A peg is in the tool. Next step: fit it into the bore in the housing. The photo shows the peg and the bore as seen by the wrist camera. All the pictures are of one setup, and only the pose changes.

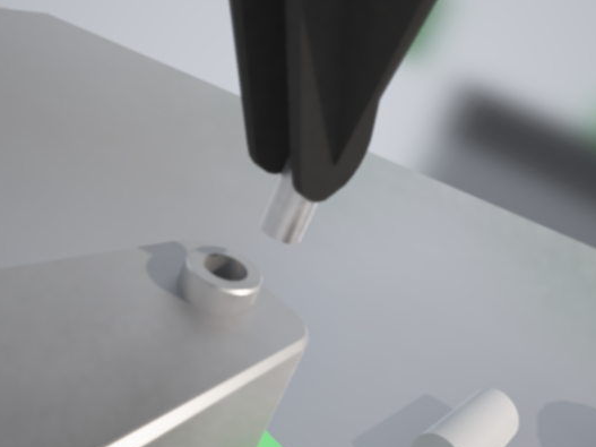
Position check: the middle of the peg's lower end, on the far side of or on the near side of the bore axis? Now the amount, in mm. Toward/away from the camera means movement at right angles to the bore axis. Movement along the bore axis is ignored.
far side, 3.7 mm

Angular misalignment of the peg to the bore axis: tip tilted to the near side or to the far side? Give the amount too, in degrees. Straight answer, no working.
0 degrees

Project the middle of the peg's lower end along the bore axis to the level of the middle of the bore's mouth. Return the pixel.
[262, 272]

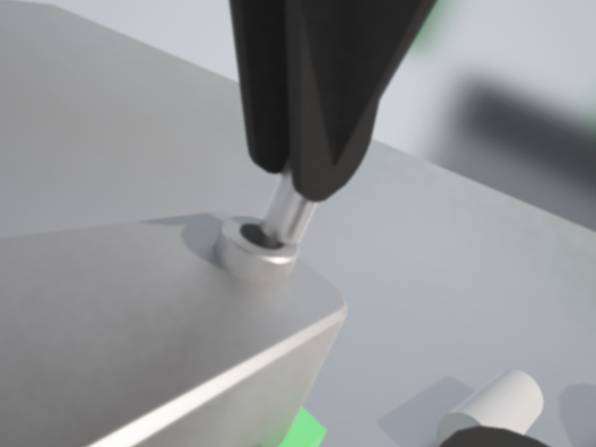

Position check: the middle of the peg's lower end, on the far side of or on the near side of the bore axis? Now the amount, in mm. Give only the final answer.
far side, 4.5 mm

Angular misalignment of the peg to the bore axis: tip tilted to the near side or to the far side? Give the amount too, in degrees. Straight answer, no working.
near side, 1 degree

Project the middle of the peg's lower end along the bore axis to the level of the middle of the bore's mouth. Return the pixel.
[279, 232]

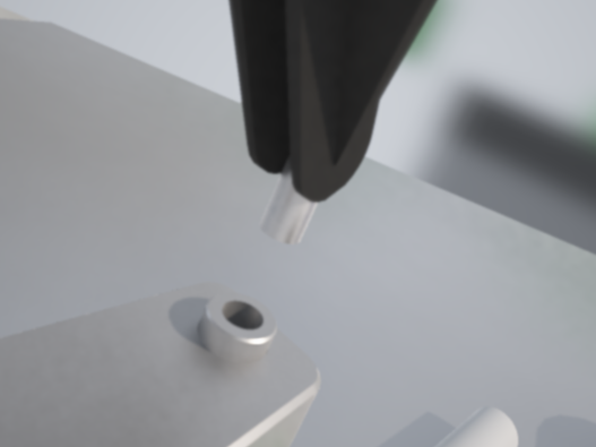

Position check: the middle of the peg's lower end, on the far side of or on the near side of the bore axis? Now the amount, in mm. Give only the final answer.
0.0 mm

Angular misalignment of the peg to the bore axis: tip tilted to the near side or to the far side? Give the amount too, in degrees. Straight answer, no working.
0 degrees

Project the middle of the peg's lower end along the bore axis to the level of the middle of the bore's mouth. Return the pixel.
[243, 314]

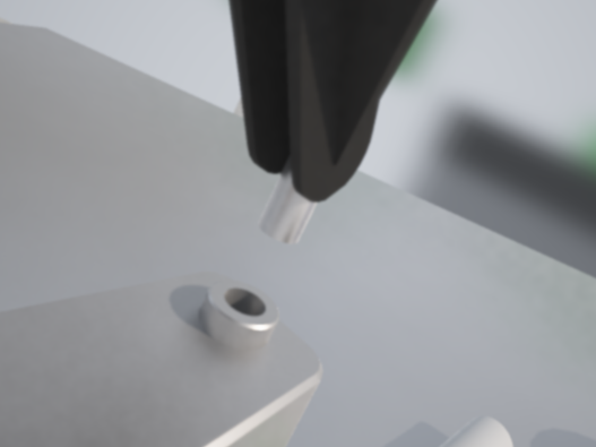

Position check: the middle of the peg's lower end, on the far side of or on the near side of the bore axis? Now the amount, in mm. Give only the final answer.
near side, 0.1 mm

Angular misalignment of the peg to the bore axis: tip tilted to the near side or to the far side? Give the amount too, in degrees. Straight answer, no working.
0 degrees

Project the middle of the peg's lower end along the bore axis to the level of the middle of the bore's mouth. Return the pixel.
[244, 301]

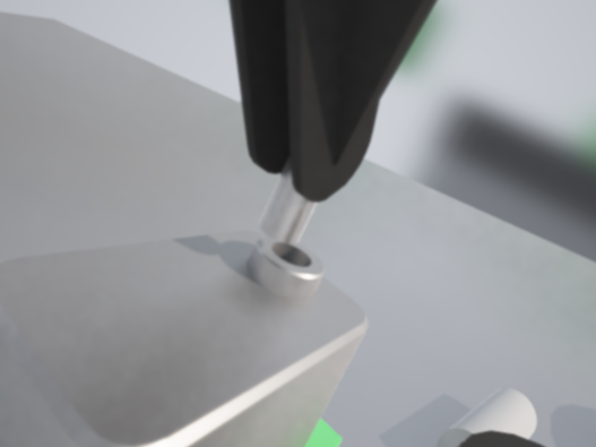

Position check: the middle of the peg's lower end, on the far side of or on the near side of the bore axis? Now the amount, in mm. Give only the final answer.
near side, 3.3 mm

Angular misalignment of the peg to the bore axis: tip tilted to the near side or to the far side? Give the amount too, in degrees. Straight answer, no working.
0 degrees

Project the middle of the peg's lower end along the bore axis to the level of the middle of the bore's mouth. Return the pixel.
[269, 251]

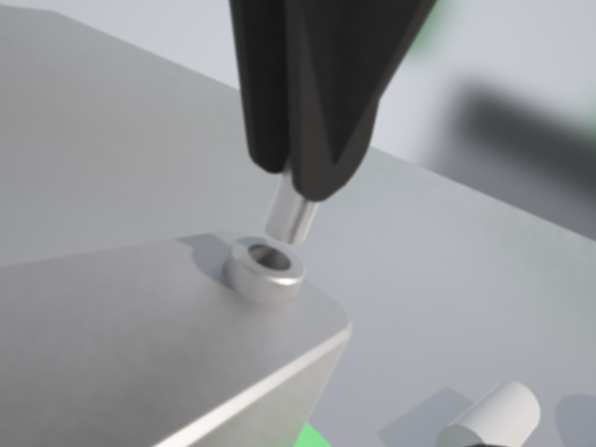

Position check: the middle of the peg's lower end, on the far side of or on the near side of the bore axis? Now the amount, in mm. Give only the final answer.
far side, 3.6 mm

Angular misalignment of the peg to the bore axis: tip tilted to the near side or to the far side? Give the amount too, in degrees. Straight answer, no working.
far side, 5 degrees

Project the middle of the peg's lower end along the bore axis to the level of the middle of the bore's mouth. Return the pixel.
[275, 250]

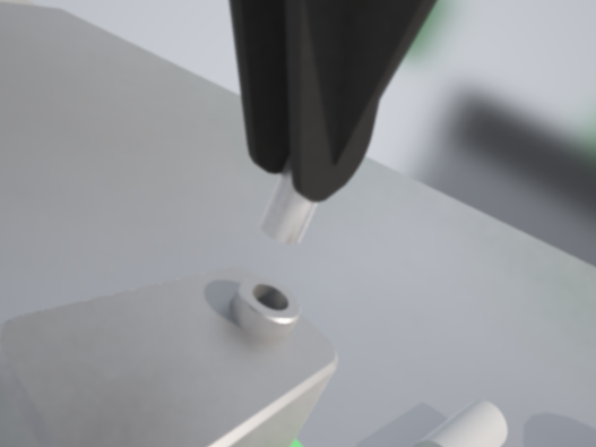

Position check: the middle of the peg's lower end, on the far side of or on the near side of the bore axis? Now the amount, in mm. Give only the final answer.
near side, 10.1 mm

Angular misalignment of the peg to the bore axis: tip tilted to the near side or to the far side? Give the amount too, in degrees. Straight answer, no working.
0 degrees

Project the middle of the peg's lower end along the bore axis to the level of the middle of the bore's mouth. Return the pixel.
[240, 310]

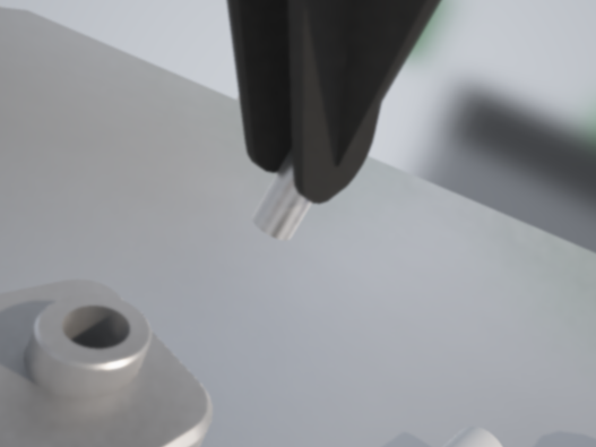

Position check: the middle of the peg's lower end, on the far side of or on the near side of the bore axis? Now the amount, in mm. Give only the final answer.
far side, 25.4 mm

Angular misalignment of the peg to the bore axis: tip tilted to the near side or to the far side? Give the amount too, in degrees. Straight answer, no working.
0 degrees

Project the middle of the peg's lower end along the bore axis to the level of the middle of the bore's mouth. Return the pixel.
[247, 281]
